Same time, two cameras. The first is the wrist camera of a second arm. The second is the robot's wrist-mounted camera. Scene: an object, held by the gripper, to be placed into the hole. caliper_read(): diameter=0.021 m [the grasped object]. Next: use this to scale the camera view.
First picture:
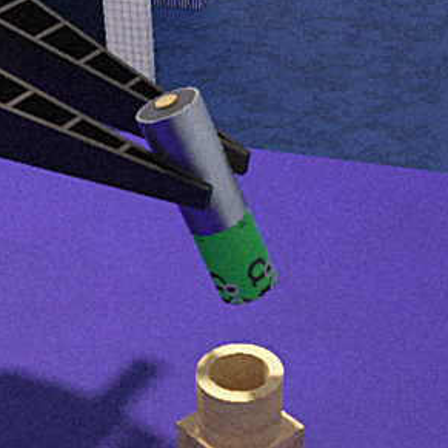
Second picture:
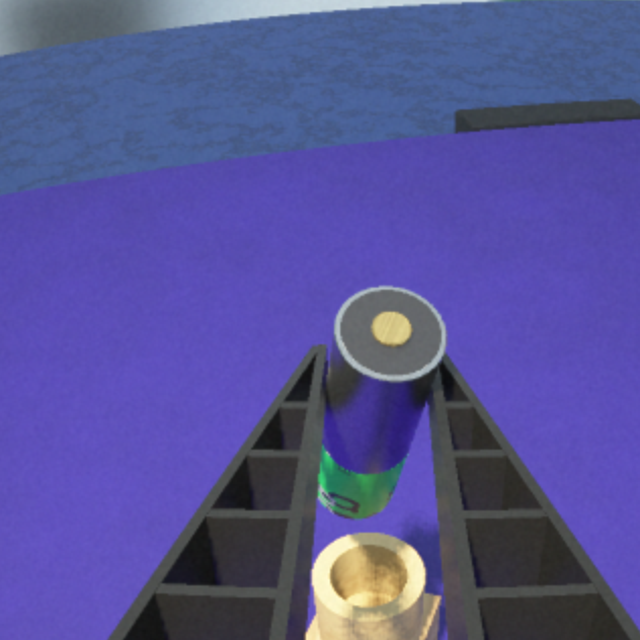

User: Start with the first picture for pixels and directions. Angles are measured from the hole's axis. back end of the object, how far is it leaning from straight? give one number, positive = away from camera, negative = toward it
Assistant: +2.5°
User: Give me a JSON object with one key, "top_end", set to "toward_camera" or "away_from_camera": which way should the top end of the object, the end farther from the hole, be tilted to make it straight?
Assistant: {"top_end": "toward_camera"}
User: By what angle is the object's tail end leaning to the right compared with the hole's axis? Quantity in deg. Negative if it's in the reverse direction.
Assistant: -21.1
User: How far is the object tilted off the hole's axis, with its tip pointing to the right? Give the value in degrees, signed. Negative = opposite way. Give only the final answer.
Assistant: +21.1
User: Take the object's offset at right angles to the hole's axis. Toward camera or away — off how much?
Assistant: 1.6 mm away from the camera.
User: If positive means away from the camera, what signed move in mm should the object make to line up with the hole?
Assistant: -1.6 mm
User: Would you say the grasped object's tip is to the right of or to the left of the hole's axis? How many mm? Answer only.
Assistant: 3.3 mm right
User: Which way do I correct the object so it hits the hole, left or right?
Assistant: left
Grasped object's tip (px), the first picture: [249, 286]
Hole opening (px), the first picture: [239, 371]
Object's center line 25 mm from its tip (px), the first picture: [222, 226]
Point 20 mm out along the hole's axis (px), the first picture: [239, 328]
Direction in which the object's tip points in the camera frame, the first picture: [0.34, 0.75, 0.56]
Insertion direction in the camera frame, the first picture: [-0.02, 0.78, 0.62]
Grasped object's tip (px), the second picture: [354, 481]
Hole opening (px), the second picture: [368, 574]
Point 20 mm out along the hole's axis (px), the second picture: [367, 530]
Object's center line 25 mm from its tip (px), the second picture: [364, 439]
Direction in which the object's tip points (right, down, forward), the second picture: [-0.12, 0.55, 0.83]
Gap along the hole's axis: 37.1 mm
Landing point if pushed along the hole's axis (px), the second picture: [358, 569]
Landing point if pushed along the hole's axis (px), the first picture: [248, 368]
